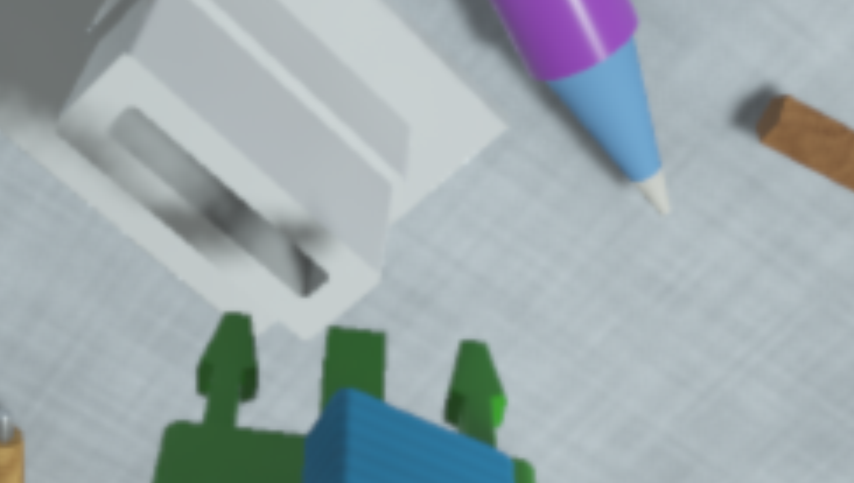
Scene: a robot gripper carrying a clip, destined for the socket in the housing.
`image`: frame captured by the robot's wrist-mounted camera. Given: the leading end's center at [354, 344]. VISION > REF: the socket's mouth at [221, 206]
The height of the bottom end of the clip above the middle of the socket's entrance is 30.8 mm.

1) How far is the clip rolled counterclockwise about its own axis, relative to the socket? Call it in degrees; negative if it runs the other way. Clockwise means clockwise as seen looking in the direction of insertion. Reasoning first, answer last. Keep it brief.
Across its leading end, its midline runs from [221, 328] to [485, 359]
Matched to the socket, that would run from [255, 260] to [446, 422]
So it's rolled about 37° counterclockwise
So: 37
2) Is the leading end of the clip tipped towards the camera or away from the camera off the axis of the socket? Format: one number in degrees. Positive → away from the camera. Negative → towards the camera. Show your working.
Leading end at [354, 344]
10 mm back along its center line: [352, 389]
If it were straight, that would be at [346, 393]
The difference has a component of 5.6 px towards the camera
At about 6.93 px/mm, that's 5.6 / 6.93 = 0.8 mm
Its tail end leans asin(0.8 / 10) = 5° that way, so its leading end points away from the camera
So: 5
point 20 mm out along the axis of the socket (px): [196, 285]
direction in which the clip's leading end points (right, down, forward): [-0.01, -0.56, 0.83]
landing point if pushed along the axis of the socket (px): [374, 215]
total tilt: 5°
